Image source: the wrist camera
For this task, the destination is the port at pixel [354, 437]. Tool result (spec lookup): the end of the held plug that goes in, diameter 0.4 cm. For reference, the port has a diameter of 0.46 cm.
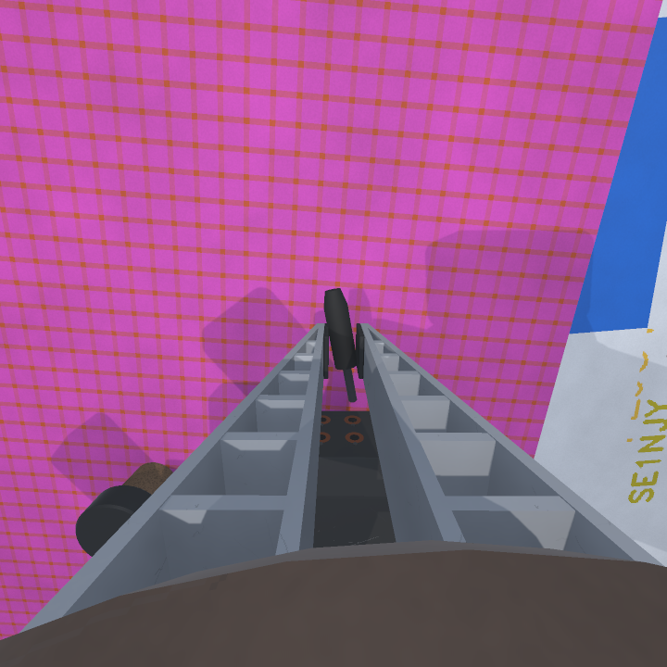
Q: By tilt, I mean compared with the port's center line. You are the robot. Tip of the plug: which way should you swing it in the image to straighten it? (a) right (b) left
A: b

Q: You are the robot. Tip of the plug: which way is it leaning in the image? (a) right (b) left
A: a

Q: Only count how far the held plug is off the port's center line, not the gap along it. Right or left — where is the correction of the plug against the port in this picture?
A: Right

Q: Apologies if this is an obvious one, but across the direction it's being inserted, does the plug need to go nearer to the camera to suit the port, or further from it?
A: nearer

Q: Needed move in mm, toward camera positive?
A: 7 mm

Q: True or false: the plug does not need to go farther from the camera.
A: True
